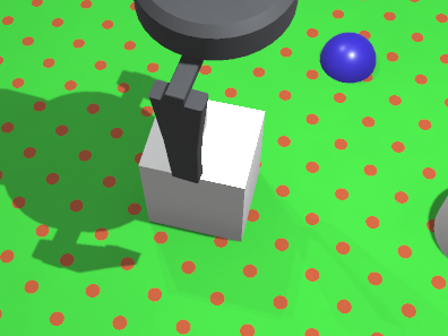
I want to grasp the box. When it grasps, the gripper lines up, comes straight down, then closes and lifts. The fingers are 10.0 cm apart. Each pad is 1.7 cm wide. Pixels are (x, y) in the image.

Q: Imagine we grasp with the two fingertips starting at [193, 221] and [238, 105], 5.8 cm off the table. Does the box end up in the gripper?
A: Yes
